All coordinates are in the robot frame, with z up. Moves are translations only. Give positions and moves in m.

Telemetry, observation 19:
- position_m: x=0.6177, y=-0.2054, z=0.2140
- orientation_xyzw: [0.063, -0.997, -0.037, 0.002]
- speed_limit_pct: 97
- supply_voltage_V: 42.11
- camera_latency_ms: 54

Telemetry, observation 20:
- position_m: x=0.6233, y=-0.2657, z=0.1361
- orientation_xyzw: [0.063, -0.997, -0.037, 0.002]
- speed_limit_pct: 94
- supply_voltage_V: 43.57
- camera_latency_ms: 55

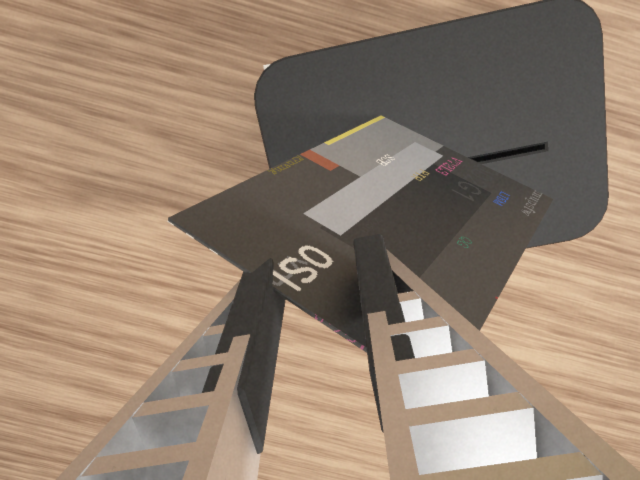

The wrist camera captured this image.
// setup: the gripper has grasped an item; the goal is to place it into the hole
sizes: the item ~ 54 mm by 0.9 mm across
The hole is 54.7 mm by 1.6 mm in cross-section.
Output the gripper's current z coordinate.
0.1361
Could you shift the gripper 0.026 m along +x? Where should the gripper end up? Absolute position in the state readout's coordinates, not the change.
x=0.6493, y=-0.2657, z=0.1361
